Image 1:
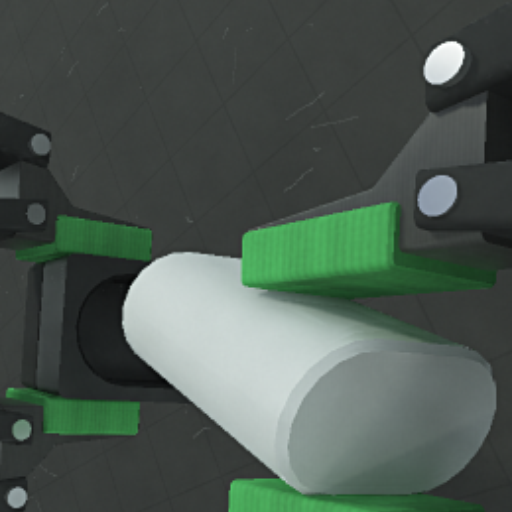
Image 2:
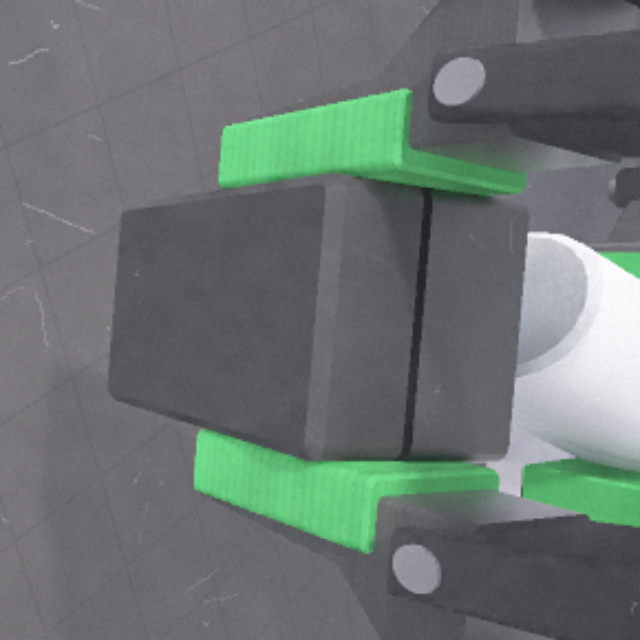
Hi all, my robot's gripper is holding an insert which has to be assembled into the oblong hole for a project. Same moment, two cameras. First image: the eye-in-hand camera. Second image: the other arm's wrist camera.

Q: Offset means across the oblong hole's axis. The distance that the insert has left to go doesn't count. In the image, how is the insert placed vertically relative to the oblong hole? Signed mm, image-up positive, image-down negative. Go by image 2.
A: +4.5 mm
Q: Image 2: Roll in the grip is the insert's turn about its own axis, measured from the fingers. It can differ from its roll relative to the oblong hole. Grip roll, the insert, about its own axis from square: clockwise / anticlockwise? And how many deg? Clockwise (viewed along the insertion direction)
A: 0 deg
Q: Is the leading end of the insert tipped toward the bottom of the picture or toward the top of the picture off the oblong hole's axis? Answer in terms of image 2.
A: up
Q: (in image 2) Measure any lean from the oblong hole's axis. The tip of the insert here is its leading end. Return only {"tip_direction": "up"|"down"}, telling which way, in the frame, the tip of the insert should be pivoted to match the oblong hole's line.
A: {"tip_direction": "down"}
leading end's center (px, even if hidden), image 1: (203,311)
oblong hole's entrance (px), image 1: (154,332)
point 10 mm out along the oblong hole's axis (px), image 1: (176,332)
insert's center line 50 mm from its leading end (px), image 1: (378,415)
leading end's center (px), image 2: (463,300)
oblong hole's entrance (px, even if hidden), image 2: (362,320)
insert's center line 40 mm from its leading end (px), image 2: (619,388)
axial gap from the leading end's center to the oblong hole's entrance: 20.1 mm
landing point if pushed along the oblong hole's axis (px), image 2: (364,290)
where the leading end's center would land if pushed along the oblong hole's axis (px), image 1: (156,313)
